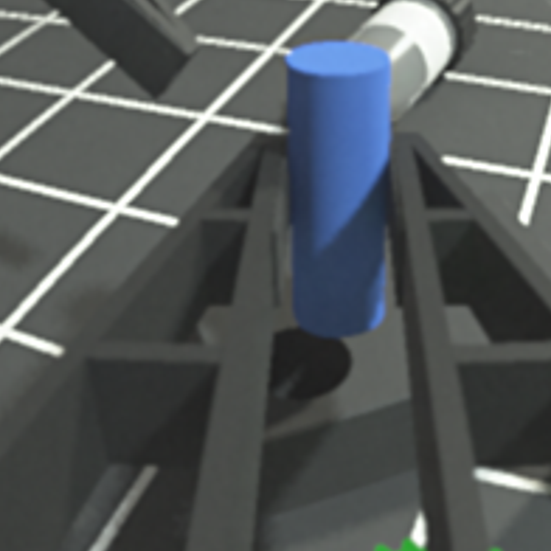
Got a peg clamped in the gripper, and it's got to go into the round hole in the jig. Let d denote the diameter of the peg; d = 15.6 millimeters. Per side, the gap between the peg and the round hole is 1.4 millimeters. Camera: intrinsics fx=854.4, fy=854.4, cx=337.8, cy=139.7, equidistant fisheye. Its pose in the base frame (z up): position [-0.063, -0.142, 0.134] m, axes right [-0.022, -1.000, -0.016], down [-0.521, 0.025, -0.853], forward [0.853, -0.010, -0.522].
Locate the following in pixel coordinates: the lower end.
(338,311)
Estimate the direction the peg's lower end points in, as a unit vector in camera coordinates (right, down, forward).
[0.00, 0.92, 0.40]
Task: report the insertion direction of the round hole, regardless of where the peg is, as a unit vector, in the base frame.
[0.00, 0.00, -1.00]
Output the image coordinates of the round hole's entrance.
(301,361)
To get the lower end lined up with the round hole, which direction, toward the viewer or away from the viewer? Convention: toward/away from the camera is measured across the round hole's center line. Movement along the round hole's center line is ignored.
Toward
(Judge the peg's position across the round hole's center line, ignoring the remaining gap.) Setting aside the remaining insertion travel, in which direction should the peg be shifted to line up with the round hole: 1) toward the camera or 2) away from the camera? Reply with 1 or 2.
1
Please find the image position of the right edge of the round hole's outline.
(352,359)
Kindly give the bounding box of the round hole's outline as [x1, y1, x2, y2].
[250, 326, 352, 400]
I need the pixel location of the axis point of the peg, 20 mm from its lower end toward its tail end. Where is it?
(338,209)
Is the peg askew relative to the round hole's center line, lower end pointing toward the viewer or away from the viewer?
Toward
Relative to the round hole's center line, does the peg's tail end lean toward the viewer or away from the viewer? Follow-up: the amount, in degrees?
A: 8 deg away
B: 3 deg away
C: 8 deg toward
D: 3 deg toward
A
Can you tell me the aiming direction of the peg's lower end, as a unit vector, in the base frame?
[-0.13, 0.02, -0.99]
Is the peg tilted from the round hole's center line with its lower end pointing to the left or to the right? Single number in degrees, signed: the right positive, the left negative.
-1
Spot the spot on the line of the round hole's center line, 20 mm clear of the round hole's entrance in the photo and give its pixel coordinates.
(295,277)
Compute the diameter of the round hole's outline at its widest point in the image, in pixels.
102
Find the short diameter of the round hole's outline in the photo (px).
73
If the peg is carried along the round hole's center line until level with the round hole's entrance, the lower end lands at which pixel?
(339,352)
